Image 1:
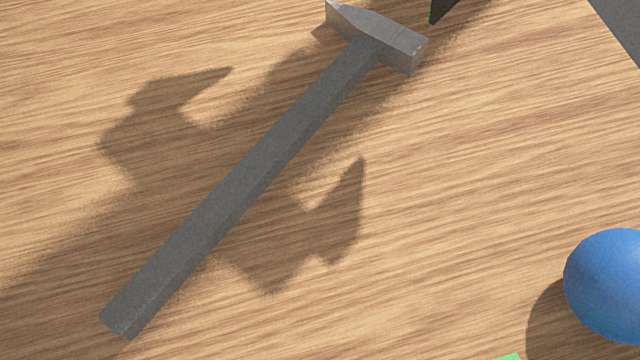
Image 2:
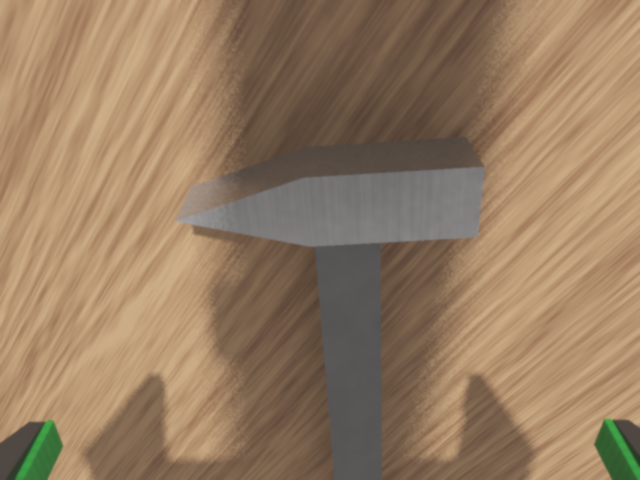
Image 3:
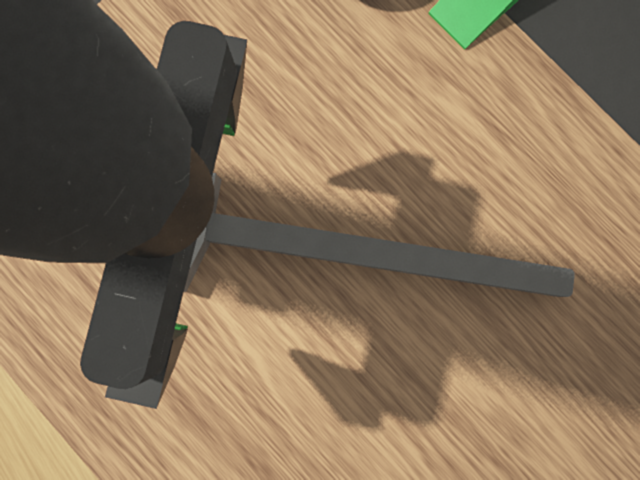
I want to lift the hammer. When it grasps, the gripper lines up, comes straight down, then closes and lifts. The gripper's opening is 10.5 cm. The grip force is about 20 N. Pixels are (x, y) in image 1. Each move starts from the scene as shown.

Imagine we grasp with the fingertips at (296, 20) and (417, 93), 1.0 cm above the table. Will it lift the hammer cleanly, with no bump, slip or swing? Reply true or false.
true

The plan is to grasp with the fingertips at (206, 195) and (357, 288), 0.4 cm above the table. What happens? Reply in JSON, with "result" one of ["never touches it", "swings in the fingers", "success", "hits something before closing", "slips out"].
{"result": "swings in the fingers"}

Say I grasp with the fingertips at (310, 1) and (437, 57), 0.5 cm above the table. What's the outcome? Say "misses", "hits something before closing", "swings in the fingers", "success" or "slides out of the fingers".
slides out of the fingers
